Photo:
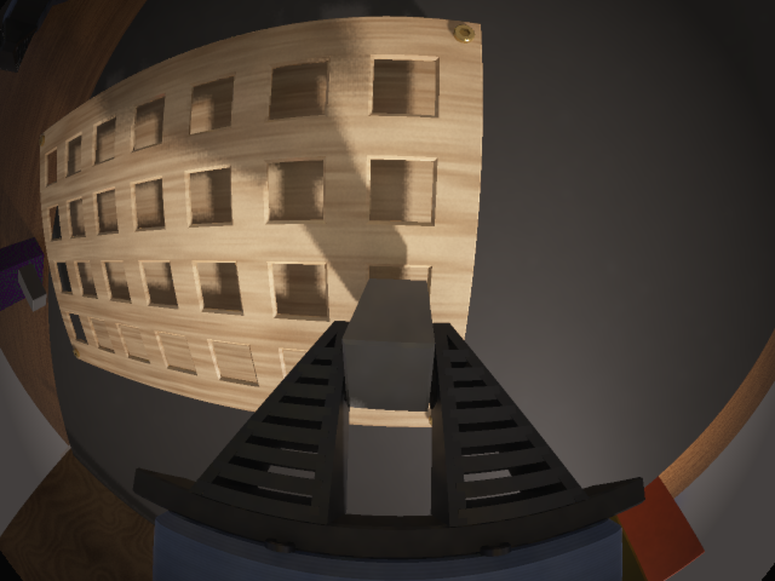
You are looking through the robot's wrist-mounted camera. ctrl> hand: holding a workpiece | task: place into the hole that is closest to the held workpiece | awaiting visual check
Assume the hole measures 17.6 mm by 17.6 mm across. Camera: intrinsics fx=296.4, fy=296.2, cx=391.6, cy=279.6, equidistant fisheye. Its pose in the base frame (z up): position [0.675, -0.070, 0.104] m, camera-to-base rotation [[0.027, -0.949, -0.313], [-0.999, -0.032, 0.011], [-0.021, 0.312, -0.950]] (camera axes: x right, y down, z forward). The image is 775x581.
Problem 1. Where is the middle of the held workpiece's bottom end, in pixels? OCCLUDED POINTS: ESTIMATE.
[397, 305]

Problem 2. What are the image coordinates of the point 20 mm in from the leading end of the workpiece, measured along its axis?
[392, 339]

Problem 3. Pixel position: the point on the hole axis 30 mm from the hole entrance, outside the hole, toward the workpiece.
[397, 347]

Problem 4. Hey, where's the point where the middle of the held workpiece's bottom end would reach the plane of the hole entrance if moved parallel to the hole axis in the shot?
[397, 300]

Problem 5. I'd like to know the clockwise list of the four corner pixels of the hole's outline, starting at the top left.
[368, 266], [428, 268], [424, 322], [368, 320]

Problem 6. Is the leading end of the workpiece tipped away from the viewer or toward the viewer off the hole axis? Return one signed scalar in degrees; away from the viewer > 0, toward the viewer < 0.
0

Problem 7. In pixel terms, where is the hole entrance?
[397, 295]

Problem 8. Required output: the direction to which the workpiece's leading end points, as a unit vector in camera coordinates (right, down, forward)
[0.07, -0.31, 0.95]

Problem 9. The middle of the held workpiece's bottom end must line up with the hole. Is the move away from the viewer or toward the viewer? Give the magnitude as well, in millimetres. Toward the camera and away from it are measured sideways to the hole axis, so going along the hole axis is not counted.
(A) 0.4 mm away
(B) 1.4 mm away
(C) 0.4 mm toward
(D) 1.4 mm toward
D

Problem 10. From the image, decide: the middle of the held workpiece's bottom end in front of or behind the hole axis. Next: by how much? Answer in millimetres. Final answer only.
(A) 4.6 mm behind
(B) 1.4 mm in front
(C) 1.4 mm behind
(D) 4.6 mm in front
C

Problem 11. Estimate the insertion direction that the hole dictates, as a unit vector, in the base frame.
[0.00, 0.00, -1.00]

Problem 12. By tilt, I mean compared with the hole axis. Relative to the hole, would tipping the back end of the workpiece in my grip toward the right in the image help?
Yes

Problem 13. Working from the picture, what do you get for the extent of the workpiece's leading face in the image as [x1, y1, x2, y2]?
[371, 280, 424, 328]

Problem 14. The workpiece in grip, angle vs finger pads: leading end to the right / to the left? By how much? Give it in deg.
Right, 3°

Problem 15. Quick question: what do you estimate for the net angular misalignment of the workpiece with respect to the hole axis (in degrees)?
3°
